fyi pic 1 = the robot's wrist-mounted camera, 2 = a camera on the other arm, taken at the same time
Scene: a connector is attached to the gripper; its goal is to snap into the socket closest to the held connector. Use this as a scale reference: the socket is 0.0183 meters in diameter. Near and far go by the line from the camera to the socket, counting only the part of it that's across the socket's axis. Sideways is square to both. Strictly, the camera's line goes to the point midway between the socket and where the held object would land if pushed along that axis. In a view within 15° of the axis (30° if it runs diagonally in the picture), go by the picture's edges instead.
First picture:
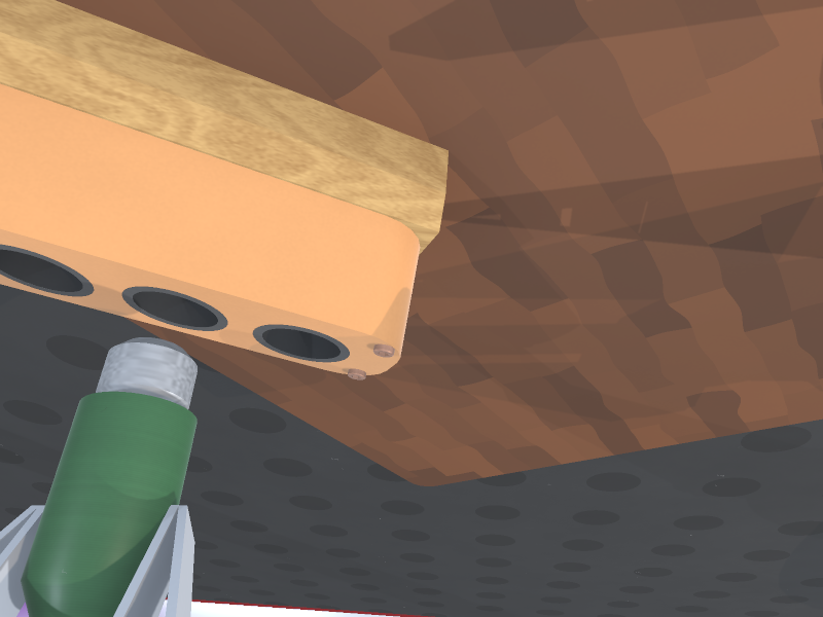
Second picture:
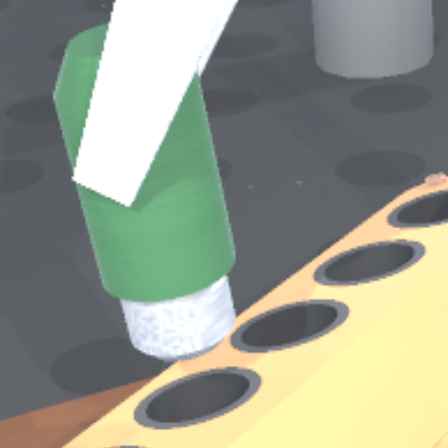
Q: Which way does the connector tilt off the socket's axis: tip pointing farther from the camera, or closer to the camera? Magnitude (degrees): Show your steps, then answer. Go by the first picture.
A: If it were straight, the connector would be seen about 75° from end-on
It's seen about 66° from end-on
Its rear end leans 75 - 66 = 9° closer to the camera, so its tip points farther from the camera
Answer: 9 degrees farther

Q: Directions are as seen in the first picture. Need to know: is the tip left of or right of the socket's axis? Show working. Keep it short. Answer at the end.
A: Tip at (156, 351), socket at (176, 310)
Gap along the axis ≈ 10.1 mm
Pushed straight in, it lands at (171, 308)
Its miss has a component of 4.5 px left
Scale that way ≈ 4.89 px/mm
Offset = 4.5 / 4.89 = 0.9 mm
Answer: Left

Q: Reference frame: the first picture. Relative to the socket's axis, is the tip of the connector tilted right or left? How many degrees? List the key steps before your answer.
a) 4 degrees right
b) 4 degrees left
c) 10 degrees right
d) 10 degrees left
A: Tip at (156, 351)
30 mm back along its center line: (117, 495)
If it were straight, that would be at (105, 496)
The difference has a component of 10.7 px right
At about 5.7 px/mm, that's 10.7 / 5.7 = 1.9 mm
Its rear end leans asin(1.9 / 30) = 4° that way, so its tip points left
Answer: b

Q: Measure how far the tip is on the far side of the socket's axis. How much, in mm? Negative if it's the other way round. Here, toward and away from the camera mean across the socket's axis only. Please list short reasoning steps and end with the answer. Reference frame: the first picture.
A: The first picture: tip at (156, 351), socket at (176, 310)
The second picture: tip at (186, 341), socket at (197, 397)
Let g be the gap along the axis, d the offset away from the first picture's camera, and s the offset to the right in the first picture
s ≈ -0.9 mm
In the first picture it looks 9.4 mm out along the axis: 0.95 g + 0.32 d = 9.4
In the second picture it looks 1.0 mm across the axis (right is positive): -0.65 d - 0.76 s = 1.0
Solving: g = 10.1 mm, d = -0.5 mm
Answer: -0.5
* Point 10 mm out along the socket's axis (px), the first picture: (161, 352)
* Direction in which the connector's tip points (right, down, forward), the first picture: [0.03, -0.85, 0.52]
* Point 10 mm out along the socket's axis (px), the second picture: (180, 343)
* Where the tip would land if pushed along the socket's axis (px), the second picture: (203, 395)

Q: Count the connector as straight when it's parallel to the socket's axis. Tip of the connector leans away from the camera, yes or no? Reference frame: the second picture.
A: Yes

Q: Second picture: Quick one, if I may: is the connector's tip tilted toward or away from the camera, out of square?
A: Away
